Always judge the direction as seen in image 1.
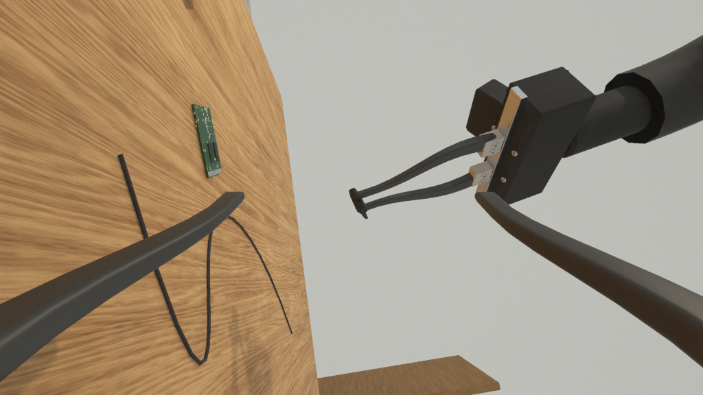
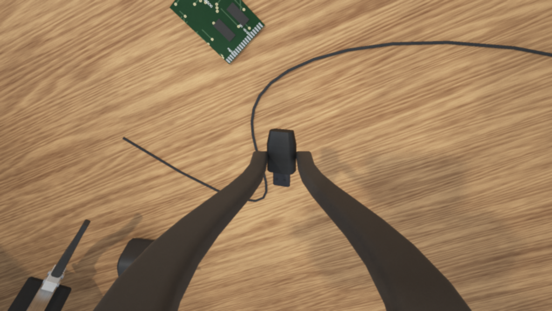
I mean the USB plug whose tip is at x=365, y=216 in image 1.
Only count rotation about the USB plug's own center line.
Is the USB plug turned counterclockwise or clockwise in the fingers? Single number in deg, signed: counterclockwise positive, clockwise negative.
+21
